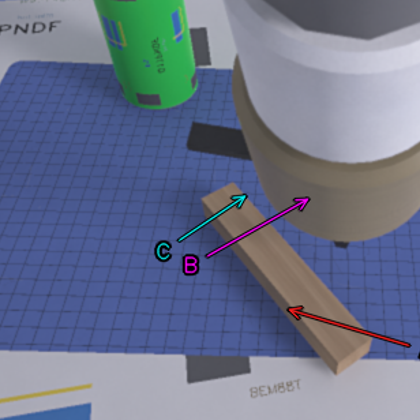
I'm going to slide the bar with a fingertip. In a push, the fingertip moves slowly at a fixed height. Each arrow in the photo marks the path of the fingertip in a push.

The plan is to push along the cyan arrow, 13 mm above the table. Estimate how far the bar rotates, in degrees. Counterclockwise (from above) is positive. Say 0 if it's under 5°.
-19
